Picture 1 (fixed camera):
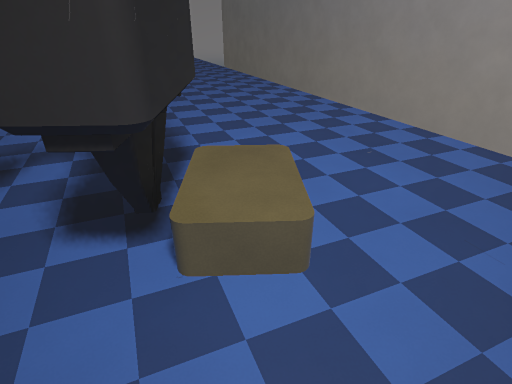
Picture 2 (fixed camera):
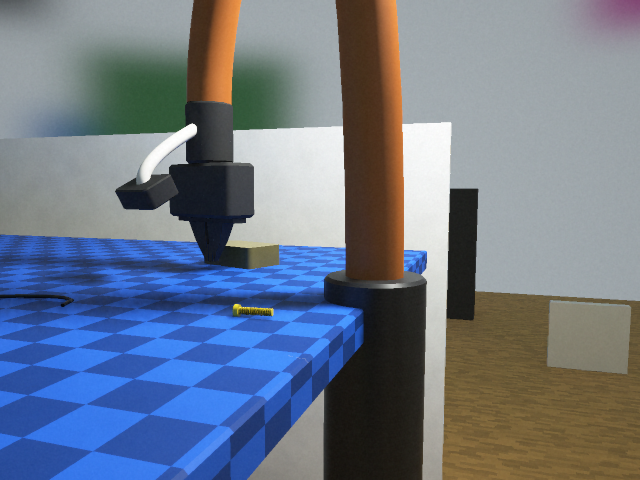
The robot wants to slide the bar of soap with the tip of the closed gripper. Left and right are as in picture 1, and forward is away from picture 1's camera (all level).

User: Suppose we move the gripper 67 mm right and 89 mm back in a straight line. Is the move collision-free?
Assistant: No
